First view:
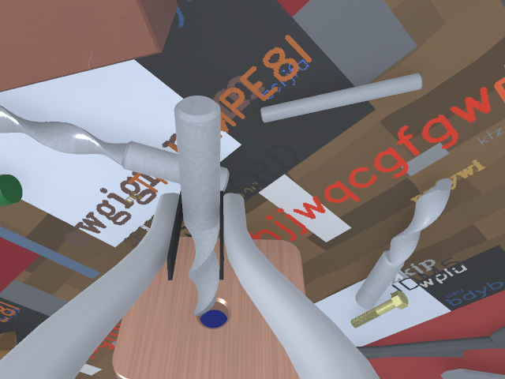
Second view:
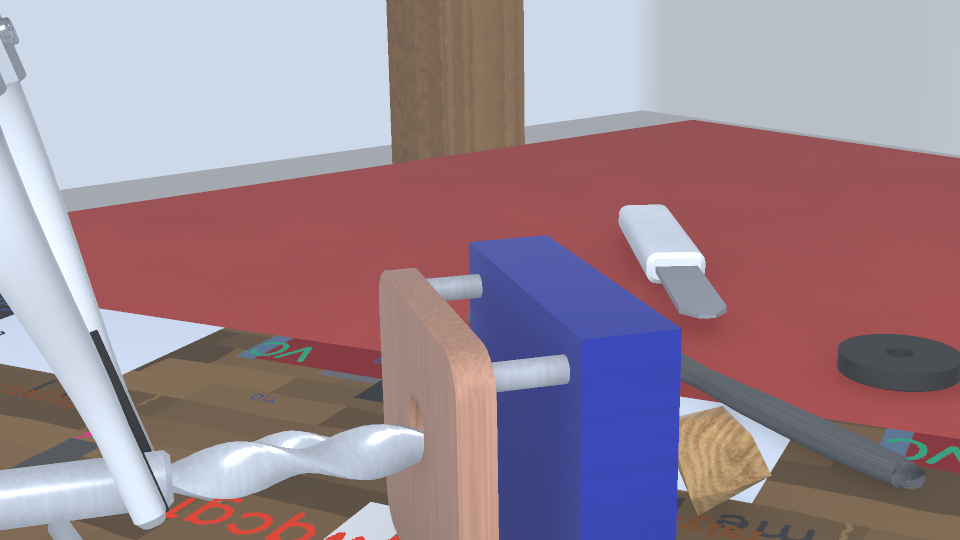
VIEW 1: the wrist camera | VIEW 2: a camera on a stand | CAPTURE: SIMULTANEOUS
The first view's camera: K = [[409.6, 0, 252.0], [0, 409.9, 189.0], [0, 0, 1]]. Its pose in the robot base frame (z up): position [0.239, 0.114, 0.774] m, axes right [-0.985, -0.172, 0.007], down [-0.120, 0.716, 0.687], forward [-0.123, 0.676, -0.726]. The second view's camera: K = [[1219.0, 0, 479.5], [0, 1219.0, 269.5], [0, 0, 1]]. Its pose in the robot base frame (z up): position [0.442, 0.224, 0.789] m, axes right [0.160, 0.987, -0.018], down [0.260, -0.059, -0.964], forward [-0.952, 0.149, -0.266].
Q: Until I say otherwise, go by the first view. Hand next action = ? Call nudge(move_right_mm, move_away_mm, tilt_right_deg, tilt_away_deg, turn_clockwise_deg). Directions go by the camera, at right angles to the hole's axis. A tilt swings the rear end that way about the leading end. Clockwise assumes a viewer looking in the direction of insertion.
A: nudge(2.9, -2.9, 0, 0, 0)
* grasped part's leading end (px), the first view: x=205, y=305
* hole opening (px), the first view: x=213, y=312
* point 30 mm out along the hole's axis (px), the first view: x=212, y=261
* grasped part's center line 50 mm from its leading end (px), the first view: x=201, y=207
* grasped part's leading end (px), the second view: x=419, y=445
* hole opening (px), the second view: x=416, y=426
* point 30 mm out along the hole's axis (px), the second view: x=256, y=446
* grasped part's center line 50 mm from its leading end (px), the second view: x=143, y=481
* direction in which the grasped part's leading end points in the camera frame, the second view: [0.96, -0.09, 0.26]
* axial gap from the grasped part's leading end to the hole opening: 0.2 mm
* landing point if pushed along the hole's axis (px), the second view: x=420, y=445
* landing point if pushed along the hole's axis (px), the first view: x=205, y=305
